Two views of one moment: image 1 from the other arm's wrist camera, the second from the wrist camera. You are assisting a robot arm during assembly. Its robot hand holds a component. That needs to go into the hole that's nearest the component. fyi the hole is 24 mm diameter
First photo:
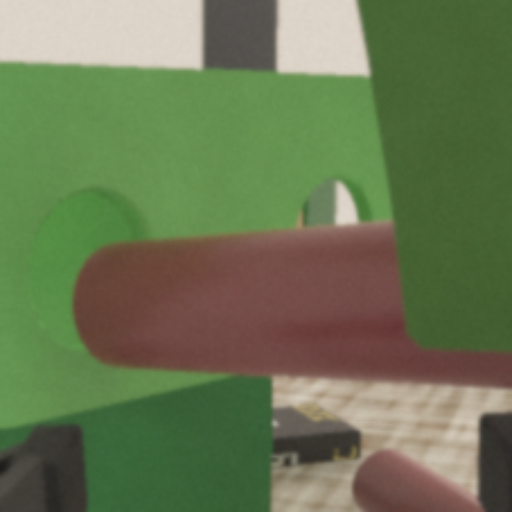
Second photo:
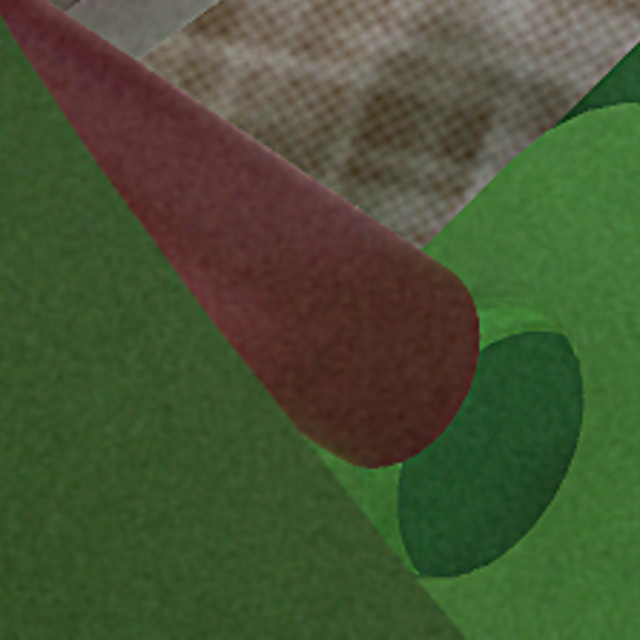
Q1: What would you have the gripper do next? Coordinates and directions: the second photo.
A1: Swing the component's tail end 7° away from the viewer, pivoting on its tip. Move the component 4 mm toward the viewer. Then push it straight in.
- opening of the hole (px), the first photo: (96, 271)
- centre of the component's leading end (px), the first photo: (122, 305)
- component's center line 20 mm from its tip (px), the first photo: (214, 304)
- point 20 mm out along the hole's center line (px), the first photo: (185, 285)
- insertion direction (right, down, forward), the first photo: [-0.70, -0.19, 0.69]
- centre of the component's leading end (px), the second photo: (390, 359)
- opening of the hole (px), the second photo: (461, 431)
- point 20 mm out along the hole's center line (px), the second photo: (277, 304)
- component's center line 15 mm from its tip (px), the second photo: (262, 278)
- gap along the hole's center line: 6 mm
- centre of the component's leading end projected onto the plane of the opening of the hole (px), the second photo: (443, 397)
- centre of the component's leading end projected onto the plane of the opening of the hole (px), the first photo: (97, 301)
